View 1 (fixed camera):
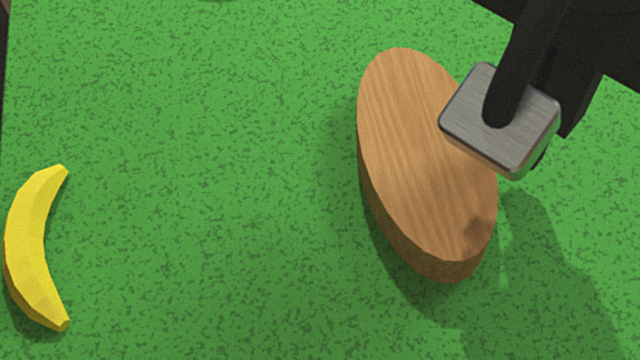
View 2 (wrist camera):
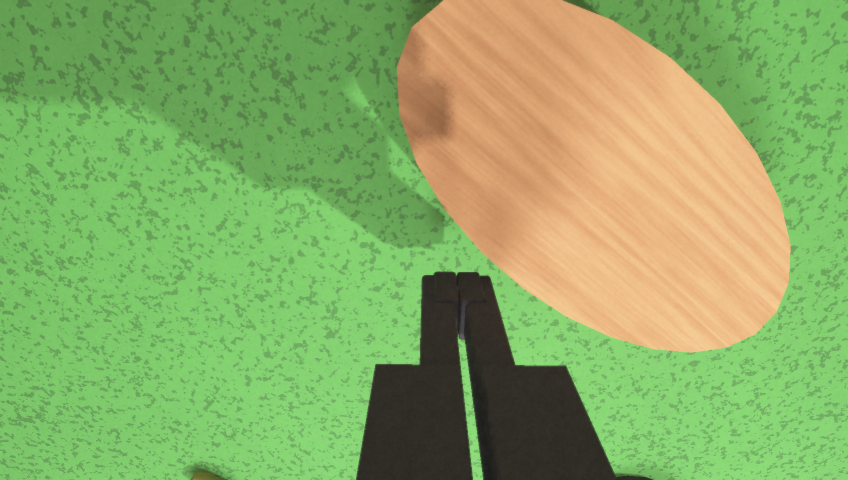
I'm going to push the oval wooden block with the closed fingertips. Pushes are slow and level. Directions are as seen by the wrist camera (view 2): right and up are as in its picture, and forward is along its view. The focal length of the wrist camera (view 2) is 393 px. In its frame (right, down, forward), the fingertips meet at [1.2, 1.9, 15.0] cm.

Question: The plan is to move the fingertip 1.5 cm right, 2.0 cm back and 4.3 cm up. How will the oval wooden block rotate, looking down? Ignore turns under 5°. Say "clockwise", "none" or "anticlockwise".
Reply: clockwise

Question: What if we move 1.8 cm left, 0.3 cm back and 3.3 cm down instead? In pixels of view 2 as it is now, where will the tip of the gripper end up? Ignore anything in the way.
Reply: [409, 381]

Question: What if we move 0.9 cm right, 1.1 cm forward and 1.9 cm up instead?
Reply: [474, 241]
